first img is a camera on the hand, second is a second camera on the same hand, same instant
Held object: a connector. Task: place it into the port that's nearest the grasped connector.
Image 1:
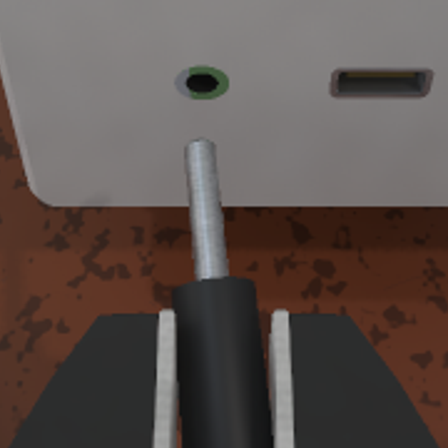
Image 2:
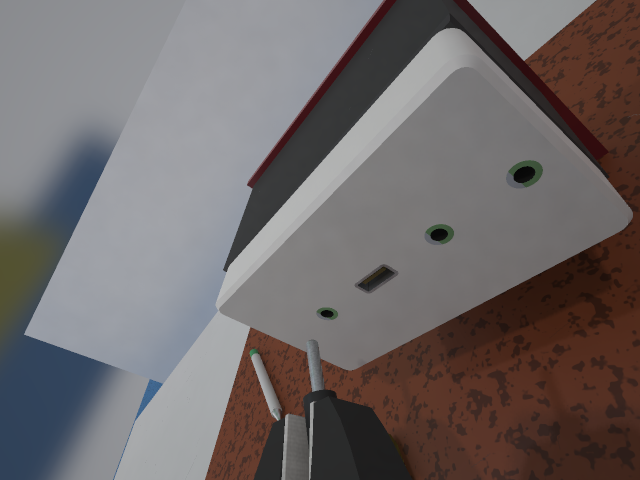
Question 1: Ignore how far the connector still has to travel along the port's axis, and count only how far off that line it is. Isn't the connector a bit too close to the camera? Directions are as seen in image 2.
Yes

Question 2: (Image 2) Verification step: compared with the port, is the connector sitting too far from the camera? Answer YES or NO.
NO

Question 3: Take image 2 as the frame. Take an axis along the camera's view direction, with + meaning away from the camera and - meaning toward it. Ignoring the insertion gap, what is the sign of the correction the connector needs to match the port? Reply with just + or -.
+

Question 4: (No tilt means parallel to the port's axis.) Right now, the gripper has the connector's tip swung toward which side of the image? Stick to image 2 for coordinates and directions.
Left

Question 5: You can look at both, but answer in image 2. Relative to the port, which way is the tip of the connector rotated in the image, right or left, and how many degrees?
Left, 14 degrees

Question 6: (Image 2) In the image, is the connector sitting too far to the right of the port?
No

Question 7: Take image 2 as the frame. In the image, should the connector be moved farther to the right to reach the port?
Yes
